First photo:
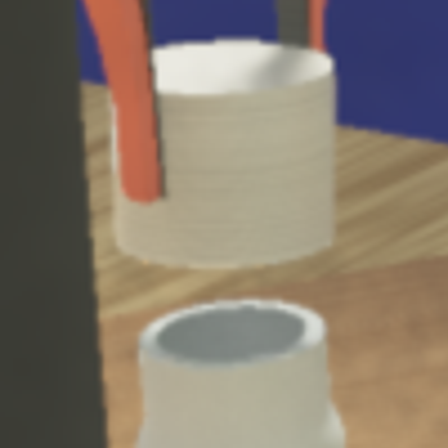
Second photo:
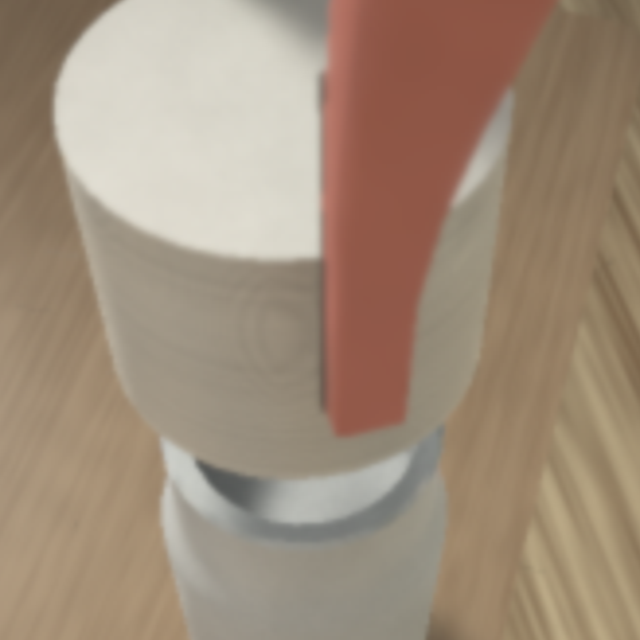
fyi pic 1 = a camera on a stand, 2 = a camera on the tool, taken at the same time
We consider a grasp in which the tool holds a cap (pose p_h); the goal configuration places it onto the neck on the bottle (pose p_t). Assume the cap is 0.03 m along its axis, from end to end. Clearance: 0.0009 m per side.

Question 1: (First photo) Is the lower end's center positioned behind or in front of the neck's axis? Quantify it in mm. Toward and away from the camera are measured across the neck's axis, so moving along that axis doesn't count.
0.5 mm behind

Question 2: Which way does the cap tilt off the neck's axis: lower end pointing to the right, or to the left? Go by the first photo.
Left

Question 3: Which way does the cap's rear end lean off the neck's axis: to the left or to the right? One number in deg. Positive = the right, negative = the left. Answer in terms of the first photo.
3

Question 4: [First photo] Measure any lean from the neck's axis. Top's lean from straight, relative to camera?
3° away from the camera.
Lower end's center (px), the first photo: (225, 238)
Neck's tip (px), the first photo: (230, 332)
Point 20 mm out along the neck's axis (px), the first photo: (221, 224)
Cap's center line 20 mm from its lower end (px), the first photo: (222, 126)
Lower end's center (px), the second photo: (297, 328)
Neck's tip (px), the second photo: (303, 420)
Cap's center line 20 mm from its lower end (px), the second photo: (289, 183)
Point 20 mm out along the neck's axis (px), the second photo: (300, 316)
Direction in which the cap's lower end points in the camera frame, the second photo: [-0.01, 0.55, 0.84]
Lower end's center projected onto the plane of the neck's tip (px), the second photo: (300, 415)
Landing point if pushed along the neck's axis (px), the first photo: (232, 331)
